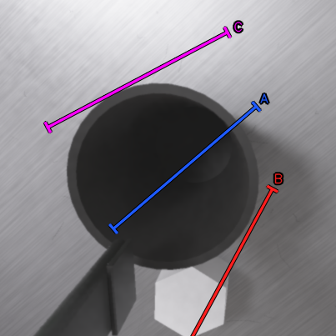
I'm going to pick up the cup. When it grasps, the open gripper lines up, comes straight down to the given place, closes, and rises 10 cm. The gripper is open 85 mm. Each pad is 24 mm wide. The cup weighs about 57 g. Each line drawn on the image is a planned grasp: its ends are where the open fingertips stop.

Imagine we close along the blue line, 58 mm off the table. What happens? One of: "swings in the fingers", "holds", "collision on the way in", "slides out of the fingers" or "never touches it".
holds
